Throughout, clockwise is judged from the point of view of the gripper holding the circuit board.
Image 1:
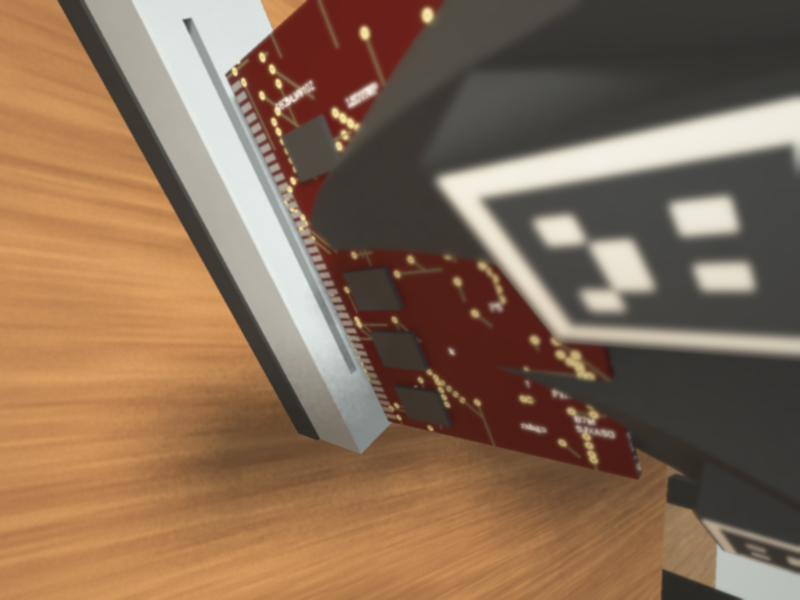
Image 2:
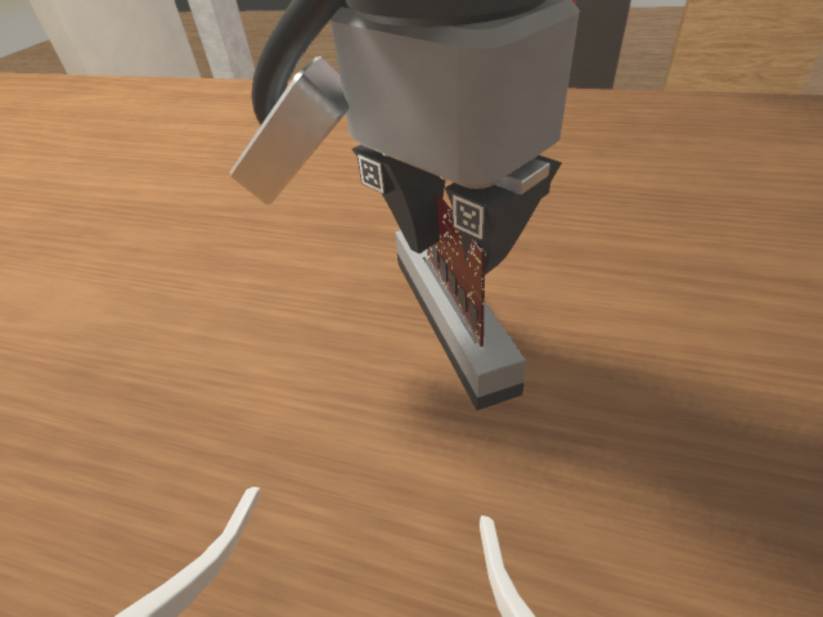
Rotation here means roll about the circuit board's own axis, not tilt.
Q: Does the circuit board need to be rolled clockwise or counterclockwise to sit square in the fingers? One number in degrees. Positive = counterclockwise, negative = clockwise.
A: +28
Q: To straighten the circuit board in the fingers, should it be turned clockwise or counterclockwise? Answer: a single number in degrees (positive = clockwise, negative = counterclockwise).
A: -28
